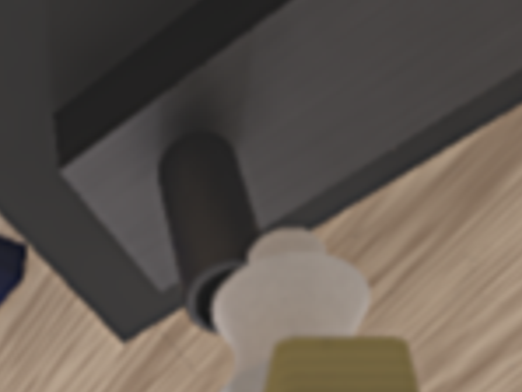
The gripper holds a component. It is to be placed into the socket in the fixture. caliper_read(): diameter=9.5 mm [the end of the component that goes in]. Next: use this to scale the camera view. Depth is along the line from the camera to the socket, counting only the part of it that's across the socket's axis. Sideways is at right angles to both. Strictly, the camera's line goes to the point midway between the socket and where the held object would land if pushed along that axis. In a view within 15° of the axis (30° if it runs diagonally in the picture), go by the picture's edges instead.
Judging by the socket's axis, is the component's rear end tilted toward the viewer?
No

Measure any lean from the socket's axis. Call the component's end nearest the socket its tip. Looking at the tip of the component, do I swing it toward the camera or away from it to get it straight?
Away

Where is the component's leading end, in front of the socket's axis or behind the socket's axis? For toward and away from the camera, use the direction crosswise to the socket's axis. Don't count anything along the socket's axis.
In front

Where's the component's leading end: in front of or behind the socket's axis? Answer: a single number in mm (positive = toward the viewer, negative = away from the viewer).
11

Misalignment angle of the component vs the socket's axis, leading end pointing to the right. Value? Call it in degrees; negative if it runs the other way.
10

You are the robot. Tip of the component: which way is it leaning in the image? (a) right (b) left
a

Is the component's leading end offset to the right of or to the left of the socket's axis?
Right

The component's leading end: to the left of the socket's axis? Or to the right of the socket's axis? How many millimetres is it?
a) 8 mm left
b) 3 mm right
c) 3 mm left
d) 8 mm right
d

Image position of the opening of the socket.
(231,299)

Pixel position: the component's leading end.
(286,255)

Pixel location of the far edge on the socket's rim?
(240,326)

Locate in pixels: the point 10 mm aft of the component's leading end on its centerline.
(290,319)

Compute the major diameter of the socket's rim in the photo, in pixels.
78 px

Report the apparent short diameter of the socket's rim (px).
59 px

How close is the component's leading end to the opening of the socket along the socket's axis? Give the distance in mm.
8 mm

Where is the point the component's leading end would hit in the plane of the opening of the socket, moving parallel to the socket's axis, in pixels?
(273,217)
